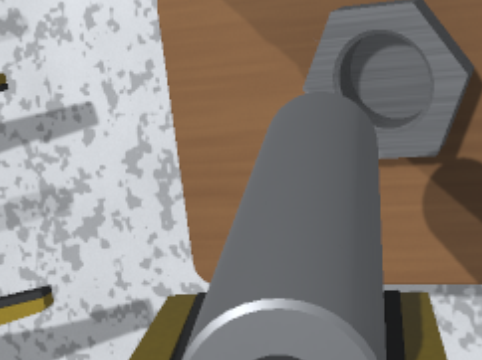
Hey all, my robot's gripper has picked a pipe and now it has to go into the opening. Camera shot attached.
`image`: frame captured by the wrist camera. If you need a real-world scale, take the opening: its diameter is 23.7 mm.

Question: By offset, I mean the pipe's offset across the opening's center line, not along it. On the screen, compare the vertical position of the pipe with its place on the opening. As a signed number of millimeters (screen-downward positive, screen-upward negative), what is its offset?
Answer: +2 mm
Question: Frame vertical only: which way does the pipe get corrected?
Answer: Toward the top
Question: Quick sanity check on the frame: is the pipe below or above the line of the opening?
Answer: Below
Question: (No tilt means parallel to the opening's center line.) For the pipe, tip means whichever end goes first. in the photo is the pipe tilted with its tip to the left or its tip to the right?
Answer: left
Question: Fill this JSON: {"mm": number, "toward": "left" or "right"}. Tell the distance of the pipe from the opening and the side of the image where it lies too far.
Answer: {"mm": 2, "toward": "right"}
